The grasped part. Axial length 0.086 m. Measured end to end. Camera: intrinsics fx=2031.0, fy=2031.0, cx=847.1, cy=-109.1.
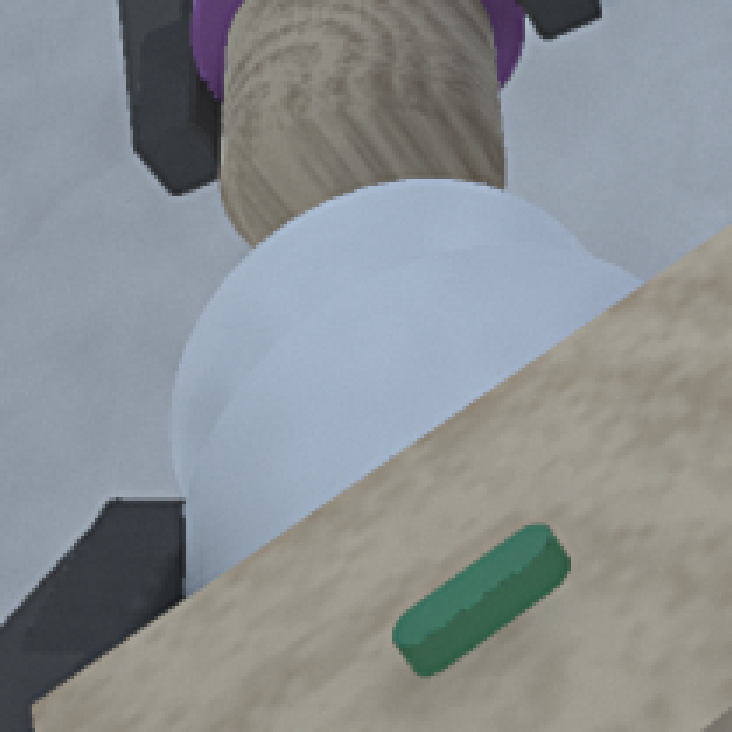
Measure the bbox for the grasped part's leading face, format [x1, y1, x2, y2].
[171, 177, 618, 603]
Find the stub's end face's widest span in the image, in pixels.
245 px
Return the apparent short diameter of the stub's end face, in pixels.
172 px
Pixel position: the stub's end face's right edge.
(486, 188)
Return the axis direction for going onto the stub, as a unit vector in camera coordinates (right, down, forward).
[-0.20, -0.58, 0.79]
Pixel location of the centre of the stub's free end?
(365, 196)
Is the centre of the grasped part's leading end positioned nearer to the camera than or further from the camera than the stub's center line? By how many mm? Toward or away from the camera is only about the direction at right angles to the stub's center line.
Nearer, 2.4 mm
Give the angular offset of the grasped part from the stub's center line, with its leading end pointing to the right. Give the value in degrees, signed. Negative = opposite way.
-12
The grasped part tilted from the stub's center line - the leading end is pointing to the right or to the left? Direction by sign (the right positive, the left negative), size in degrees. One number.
-12
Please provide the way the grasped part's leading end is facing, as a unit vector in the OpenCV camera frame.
[-0.43, -0.19, 0.88]
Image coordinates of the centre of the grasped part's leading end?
(405, 393)
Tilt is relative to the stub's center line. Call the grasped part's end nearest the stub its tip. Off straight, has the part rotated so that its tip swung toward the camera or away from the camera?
Away from the camera
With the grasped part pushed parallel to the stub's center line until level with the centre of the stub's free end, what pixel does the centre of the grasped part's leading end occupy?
(395, 175)
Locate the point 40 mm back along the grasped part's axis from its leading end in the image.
(551, 650)
